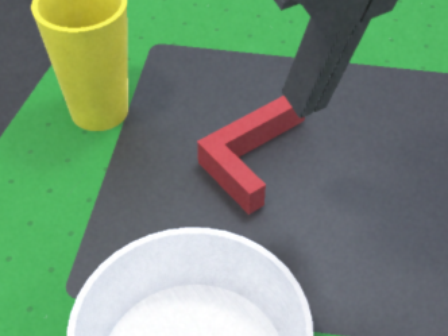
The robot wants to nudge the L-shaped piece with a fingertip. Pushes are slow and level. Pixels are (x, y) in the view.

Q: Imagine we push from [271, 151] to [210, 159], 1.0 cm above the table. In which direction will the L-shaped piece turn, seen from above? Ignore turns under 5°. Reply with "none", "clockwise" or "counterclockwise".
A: clockwise
